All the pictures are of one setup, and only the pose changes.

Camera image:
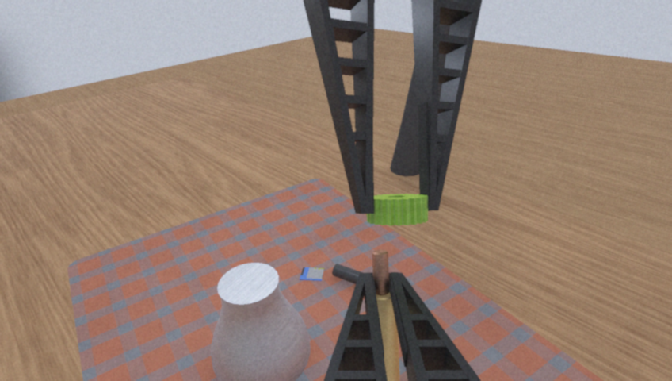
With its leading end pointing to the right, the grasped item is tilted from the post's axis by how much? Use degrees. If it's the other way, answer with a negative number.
0
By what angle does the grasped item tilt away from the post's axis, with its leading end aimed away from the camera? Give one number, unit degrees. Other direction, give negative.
-1
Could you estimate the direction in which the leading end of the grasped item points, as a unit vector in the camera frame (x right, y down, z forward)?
[0.04, 1.00, 0.07]

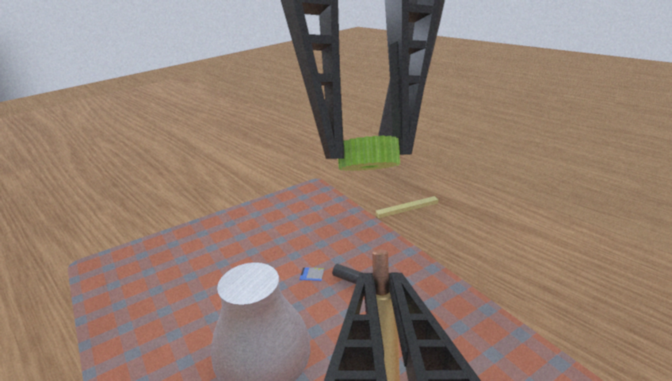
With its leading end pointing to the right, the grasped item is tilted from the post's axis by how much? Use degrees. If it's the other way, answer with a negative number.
2
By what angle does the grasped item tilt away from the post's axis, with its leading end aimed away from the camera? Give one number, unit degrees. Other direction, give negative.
-9
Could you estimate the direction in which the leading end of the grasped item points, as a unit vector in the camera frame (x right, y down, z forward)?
[0.07, 0.99, -0.07]

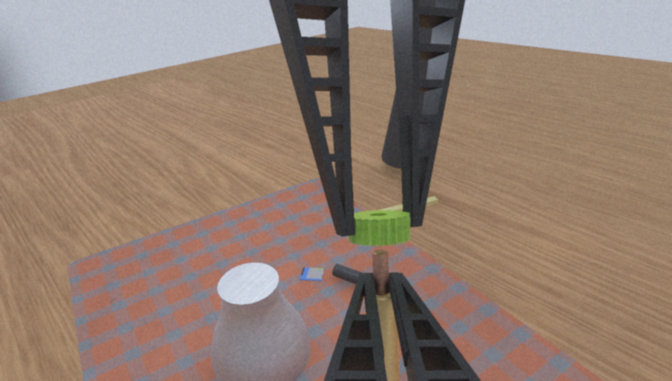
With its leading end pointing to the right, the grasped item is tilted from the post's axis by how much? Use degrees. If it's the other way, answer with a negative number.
0
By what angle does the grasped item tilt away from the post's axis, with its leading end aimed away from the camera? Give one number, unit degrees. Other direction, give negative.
0
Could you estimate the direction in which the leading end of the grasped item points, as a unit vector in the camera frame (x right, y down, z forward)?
[0.05, 0.99, 0.10]

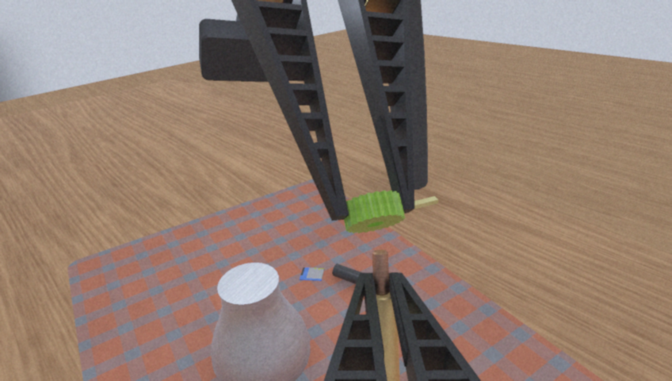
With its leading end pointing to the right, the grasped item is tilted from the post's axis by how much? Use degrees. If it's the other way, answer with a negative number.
11
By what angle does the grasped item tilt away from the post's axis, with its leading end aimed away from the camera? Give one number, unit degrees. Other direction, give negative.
-23
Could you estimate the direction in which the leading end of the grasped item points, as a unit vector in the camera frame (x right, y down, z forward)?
[0.19, 0.93, -0.32]

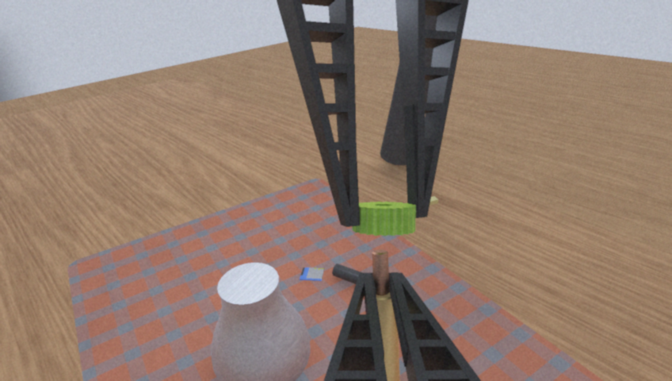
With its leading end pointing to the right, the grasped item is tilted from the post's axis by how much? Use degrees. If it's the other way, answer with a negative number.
-3
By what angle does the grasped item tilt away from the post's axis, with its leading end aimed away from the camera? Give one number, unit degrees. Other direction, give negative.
-1
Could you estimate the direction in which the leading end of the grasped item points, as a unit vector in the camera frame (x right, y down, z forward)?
[0.00, 1.00, 0.08]

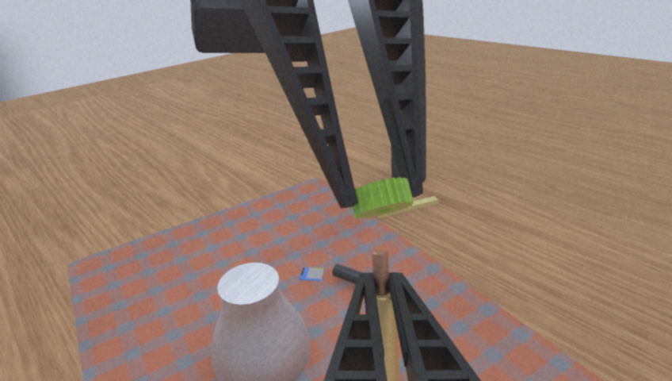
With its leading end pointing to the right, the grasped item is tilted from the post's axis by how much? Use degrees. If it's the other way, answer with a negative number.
12
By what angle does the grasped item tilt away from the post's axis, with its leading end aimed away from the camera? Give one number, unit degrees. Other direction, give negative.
-17
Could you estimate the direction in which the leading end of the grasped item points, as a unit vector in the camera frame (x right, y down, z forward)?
[0.22, 0.95, -0.22]

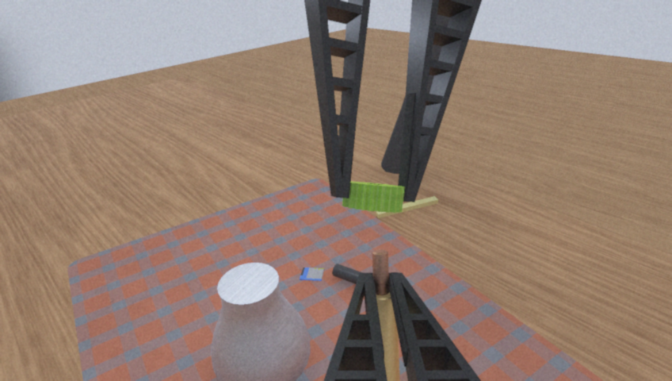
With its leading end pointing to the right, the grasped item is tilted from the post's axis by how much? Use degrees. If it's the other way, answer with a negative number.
-8
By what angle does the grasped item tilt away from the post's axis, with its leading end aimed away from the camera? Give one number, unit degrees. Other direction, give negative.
-3
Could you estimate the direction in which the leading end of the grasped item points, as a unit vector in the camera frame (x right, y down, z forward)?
[-0.09, 0.99, 0.06]

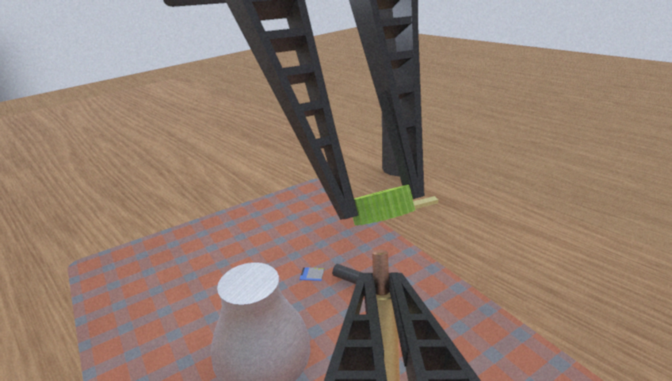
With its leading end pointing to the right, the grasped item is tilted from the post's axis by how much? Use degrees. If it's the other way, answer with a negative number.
12
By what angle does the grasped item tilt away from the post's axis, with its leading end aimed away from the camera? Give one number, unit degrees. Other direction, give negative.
-4
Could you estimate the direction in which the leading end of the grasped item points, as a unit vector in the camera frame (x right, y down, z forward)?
[0.25, 0.97, 0.00]
